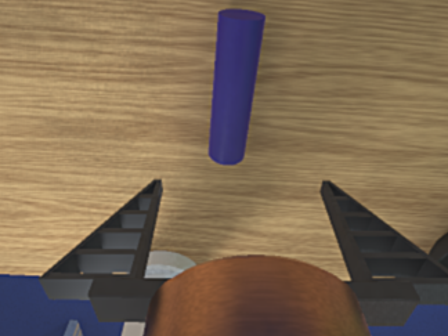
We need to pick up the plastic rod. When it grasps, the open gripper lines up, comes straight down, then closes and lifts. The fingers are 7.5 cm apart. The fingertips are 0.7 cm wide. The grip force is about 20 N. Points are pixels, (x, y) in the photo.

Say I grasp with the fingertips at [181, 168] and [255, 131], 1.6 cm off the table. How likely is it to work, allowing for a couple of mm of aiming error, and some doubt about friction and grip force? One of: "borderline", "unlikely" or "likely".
unlikely
